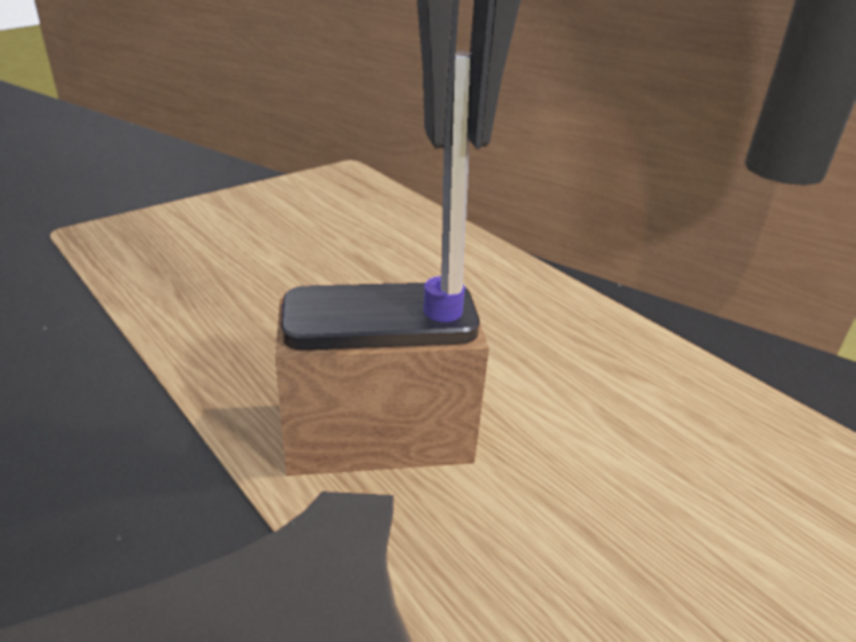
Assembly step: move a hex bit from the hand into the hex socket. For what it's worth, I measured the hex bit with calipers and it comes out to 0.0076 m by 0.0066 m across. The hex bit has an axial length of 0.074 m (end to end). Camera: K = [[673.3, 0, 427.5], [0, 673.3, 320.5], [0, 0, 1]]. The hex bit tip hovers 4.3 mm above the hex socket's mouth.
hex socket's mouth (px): [444, 286]
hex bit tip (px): [451, 289]
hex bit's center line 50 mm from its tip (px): [456, 141]
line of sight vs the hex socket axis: 59°
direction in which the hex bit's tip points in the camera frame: [-0.01, 0.82, 0.57]
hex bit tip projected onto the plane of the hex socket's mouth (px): [450, 300]

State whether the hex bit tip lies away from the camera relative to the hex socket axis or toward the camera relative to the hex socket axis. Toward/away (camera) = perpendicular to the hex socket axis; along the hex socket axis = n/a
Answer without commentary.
toward

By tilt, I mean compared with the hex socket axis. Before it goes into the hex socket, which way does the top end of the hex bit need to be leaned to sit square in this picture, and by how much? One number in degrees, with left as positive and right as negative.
-2°

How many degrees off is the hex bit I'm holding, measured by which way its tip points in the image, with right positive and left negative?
2°

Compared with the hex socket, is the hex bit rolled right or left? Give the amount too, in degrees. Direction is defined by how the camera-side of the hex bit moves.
Hard to tell from this view: somewhere between 9° left and 18° right. A closer look or another angle would help.

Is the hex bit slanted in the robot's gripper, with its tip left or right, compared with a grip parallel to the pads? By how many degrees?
right, 2°
